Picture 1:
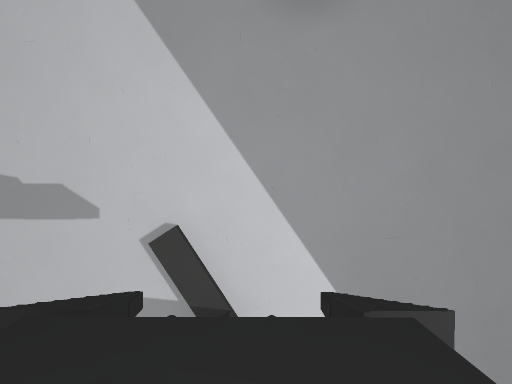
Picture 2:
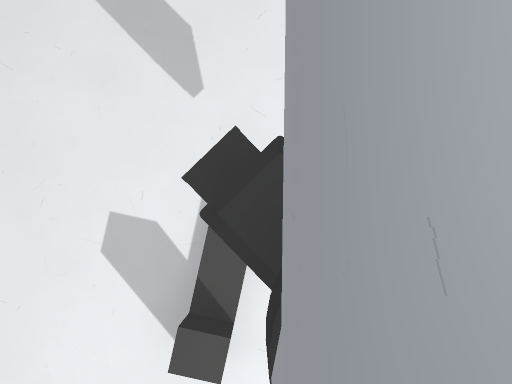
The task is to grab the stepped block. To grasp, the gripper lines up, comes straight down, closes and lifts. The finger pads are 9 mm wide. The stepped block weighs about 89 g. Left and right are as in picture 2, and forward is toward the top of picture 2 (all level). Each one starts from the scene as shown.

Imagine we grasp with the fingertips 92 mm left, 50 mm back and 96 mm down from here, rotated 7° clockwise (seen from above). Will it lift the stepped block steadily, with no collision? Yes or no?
No

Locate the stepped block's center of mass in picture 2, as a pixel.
[212, 308]

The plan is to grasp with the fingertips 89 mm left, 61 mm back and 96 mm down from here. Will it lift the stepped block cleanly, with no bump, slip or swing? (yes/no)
no
